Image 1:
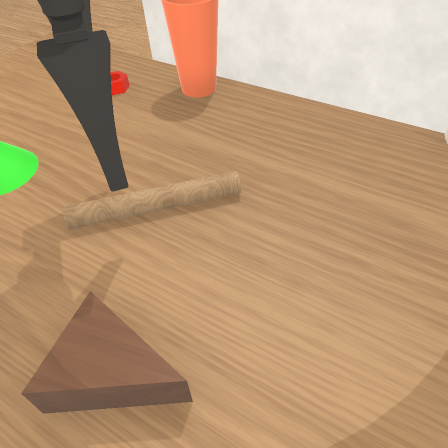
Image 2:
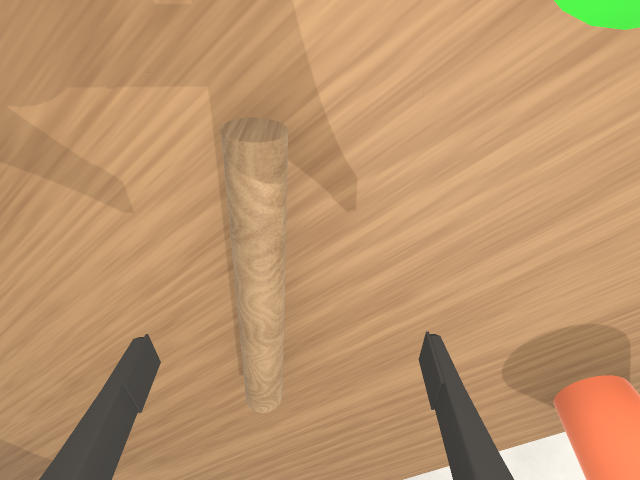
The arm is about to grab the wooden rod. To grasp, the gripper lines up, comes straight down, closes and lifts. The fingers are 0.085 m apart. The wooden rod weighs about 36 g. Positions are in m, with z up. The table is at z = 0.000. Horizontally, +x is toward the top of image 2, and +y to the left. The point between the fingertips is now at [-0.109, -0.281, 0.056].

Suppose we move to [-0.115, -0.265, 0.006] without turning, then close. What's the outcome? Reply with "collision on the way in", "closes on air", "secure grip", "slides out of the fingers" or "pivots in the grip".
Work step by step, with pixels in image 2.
Open fingertips: [160, 259] and [354, 257]
Their height above the table: 0.006 m
Way in: clear.
The fingers overlap it by 0.016 m from their tips.
Width at the pads: 0.022 m
Once gripped, the pads press on it head-on.
Weight: about 36 g
Center of mass: [260, 300], 0.021 m horizontally from the middle of where it's gripped
The pads can hold that.
Answer: secure grip
